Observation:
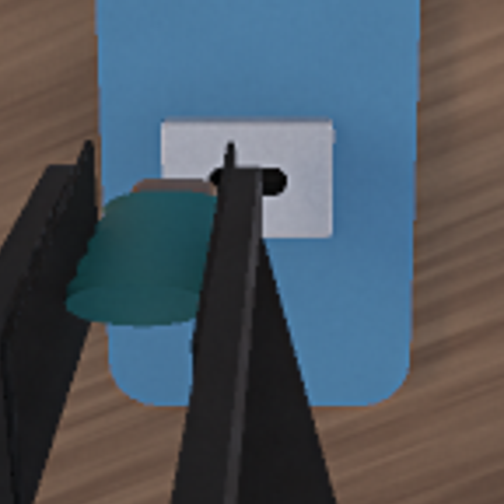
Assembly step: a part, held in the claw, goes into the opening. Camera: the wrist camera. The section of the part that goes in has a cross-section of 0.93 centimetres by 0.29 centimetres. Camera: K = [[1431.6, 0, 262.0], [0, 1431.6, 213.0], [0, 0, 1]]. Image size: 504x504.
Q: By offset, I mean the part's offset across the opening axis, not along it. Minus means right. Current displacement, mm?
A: 7 mm
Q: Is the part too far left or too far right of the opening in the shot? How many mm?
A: Left, 7 mm
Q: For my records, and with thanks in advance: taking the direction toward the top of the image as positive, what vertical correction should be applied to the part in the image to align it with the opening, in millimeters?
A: -6 mm
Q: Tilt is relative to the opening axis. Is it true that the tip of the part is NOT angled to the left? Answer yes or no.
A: yes
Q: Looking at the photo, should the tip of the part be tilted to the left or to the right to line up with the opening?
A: To the left.
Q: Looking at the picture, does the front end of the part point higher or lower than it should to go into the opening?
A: higher
